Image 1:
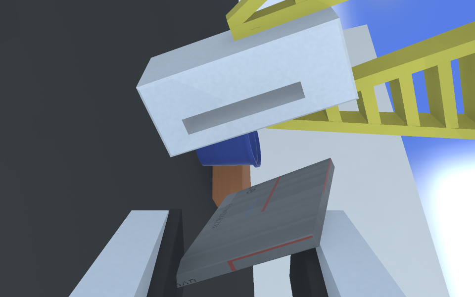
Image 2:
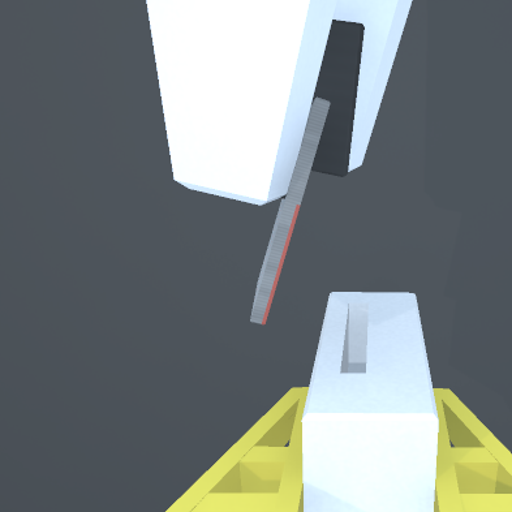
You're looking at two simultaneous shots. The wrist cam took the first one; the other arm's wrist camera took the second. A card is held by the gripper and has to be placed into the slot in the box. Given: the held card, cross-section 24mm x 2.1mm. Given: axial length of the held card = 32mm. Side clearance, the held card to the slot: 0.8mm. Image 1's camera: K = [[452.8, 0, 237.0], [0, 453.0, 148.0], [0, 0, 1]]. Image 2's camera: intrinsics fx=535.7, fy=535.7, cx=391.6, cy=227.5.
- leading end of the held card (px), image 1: (278,181)
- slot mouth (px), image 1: (242,108)
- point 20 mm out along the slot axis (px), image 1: (243,159)
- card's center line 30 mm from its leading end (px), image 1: (241,256)
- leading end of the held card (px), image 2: (260,301)
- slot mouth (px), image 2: (356,333)
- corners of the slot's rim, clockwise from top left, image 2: (348,302), (368,303), (366,373), (340,373)
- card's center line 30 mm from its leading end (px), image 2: (313,119)
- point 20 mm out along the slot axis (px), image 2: (357,218)
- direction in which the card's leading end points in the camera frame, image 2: [-0.29, 0.95, 0.06]
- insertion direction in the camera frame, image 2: [-0.03, 0.96, 0.26]
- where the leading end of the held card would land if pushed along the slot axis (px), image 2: (262,339)
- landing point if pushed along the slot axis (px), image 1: (276,164)
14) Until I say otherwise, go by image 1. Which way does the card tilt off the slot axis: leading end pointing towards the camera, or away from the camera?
away
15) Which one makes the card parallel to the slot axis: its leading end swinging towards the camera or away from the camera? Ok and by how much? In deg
towards, 13°
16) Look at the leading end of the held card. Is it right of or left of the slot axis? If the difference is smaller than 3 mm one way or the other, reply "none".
right
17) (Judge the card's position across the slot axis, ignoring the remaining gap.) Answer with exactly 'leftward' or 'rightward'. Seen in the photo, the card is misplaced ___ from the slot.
rightward
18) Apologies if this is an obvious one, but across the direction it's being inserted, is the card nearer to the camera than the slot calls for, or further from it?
further
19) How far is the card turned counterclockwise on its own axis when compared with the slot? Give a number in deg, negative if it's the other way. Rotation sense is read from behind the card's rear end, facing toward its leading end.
9
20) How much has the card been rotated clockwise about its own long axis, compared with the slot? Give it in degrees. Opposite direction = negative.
-9
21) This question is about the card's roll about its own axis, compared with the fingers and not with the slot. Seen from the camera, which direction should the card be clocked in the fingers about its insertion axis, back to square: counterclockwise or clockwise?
clockwise
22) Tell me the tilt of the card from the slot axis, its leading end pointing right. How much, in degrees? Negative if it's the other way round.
14
